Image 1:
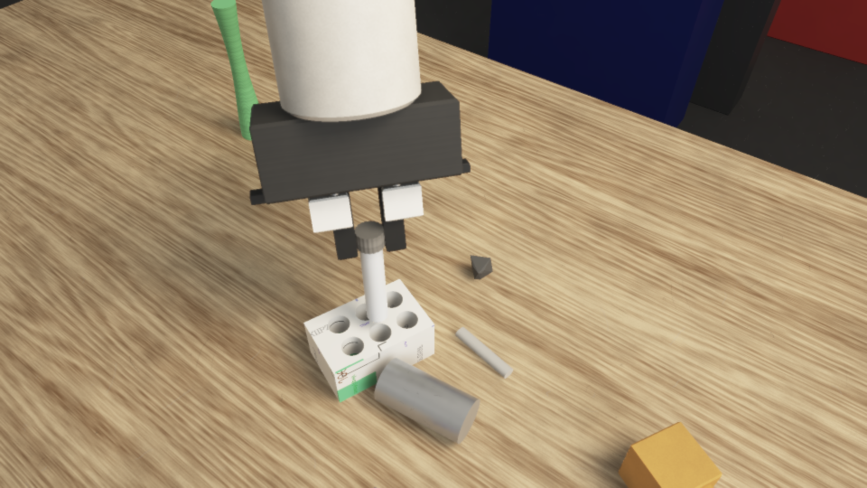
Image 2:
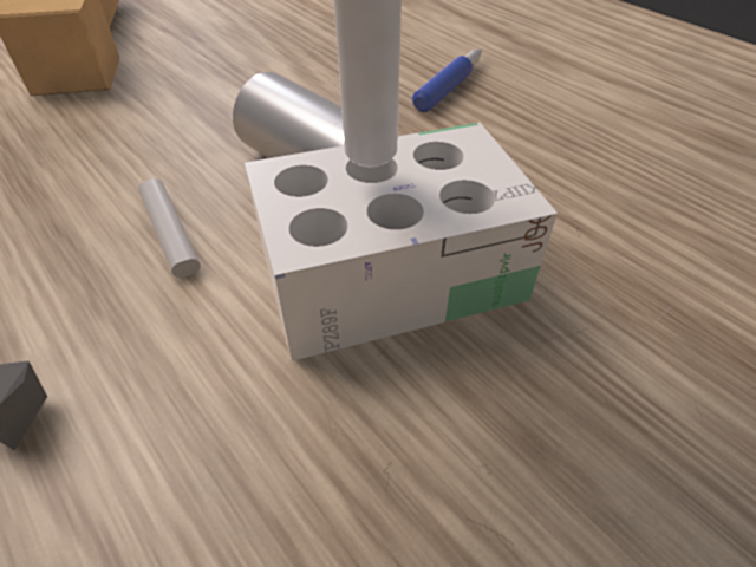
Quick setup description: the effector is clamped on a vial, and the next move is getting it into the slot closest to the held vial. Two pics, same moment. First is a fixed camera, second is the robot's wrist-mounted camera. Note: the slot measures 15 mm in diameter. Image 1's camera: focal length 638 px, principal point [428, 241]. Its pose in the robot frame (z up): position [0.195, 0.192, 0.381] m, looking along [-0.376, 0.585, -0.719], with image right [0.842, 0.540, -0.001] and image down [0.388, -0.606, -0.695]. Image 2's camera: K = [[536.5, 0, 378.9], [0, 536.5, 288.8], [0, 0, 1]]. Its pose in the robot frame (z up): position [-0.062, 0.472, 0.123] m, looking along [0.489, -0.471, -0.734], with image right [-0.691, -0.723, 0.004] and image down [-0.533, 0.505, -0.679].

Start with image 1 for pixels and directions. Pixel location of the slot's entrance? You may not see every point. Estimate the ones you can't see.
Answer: [380, 332]

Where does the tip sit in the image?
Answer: [377, 315]

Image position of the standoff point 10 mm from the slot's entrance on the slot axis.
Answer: [379, 323]

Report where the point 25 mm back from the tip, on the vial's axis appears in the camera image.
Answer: [374, 288]

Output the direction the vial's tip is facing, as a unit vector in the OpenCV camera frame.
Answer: [0.02, 0.76, 0.64]

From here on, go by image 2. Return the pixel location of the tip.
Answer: [370, 151]

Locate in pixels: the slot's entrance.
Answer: [371, 167]

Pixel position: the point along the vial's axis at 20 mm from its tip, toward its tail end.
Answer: [369, 82]

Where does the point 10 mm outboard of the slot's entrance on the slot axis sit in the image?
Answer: [371, 136]

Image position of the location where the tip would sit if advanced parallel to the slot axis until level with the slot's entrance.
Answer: [371, 182]

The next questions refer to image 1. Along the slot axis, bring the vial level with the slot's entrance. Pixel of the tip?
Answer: [378, 324]

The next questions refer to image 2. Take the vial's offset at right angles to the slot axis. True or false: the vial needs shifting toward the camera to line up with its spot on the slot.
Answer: False

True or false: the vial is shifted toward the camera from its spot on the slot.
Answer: True

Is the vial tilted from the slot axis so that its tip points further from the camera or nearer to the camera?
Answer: further

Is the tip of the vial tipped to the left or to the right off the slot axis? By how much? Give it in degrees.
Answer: 1° right

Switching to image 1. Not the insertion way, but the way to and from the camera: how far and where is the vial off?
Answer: 7.0 mm too far from the camera
